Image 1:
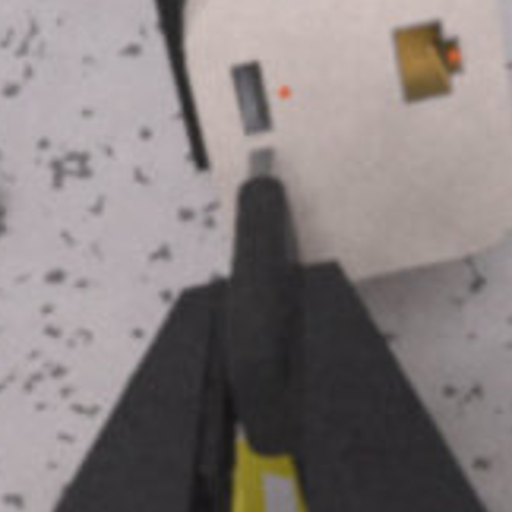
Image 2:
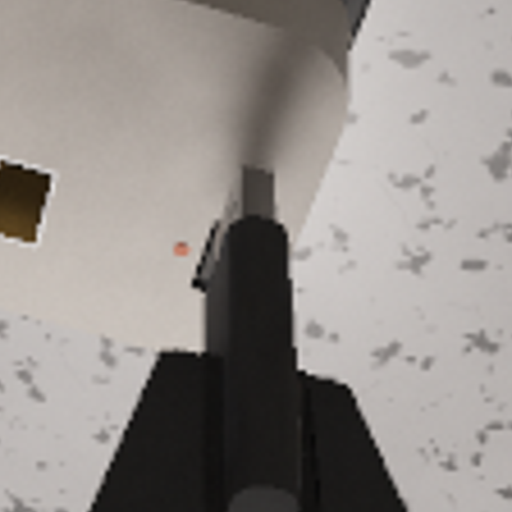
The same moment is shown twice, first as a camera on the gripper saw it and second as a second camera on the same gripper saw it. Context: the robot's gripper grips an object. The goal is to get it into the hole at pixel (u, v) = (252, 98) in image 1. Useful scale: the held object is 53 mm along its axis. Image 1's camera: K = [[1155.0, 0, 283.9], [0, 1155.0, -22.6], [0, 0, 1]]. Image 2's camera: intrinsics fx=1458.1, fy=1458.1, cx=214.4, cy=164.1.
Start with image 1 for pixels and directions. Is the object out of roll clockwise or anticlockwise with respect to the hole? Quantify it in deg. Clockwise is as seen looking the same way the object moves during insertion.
anticlockwise, 1 degree
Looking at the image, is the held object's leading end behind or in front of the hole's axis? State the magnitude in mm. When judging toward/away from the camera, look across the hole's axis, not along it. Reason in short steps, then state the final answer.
Image 1: tip at (270, 181), hole at (252, 98)
Image 2: tip at (243, 205), hole at (219, 259)
Let g be the gap along the axis, d the offset away from image 1's camera, and s the offset to the right in image 1
s ≈ 0.9 mm
In image 1 it looks 13.2 mm out along the axis: 0.4 g + 0.92 d - 0.01 s = 13.2
In image 2 it looks -7.1 mm out along the axis: 0.63 g - 0.75 d - 0.18 s = -7.1
Solving: g = 4.0 mm, d = 12.6 mm
Answer: behind, 12.6 mm
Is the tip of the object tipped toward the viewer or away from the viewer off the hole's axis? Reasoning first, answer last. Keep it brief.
Tip at (270, 181)
50 mm back along its center line: (265, 394)
If it were straight, that would be at (299, 379)
The difference has a component of 10.2 px away from the viewer
At about 7.26 px/mm, that's 10.2 / 7.26 = 1.4 mm
Its tail end leans asin(1.4 / 50) = 2° that way, so its tip points toward the viewer
Answer: toward
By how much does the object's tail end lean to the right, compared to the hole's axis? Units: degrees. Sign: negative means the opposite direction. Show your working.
Tip at (270, 181)
50 mm back along its center line: (265, 394)
If it were straight, that would be at (299, 379)
The difference has a component of 36.6 px to the left
At about 8.59 px/mm, that's 36.6 / 8.59 = 4.3 mm
Its tail end leans asin(4.3 / 50) = 5° that way, so its tip points to the right
Answer: -5
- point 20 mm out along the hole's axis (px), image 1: (259, 154)
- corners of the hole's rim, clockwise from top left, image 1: (229, 66), (259, 59), (274, 130), (245, 136)
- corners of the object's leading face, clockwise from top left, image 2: (239, 163), (274, 171), (248, 244), (214, 237)
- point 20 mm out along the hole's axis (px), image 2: (204, 363)
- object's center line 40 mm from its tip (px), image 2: (250, 440)
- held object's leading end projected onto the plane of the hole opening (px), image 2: (246, 186)
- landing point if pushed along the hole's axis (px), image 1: (268, 169)
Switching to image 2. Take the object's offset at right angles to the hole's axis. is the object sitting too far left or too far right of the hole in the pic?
too far right
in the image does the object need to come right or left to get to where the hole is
left
